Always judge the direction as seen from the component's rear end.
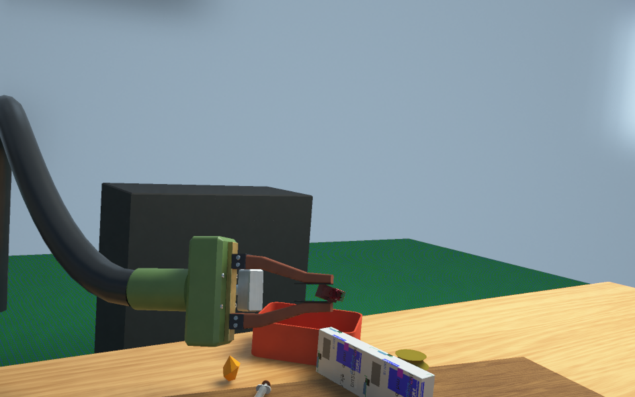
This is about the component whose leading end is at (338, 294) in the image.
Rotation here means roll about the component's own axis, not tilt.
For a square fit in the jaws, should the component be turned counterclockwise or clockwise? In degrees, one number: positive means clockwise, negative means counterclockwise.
19
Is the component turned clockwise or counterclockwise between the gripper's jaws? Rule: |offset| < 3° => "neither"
counterclockwise
